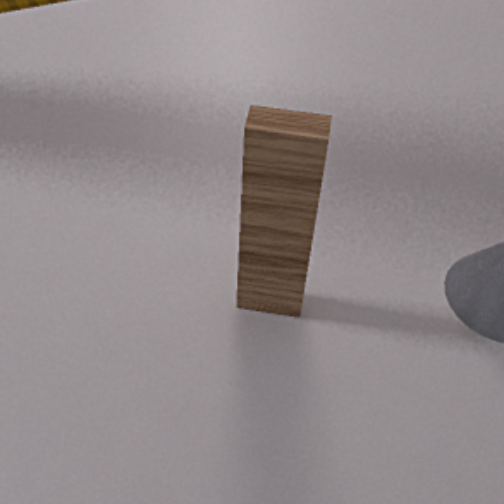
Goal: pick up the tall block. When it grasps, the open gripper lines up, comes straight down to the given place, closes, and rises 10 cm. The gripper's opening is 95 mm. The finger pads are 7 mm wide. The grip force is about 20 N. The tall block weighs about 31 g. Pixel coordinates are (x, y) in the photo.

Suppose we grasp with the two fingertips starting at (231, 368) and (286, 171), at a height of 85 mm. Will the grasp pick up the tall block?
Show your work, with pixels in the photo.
Way in: a finger hits the tall block at (301, 118).
Answer: No.
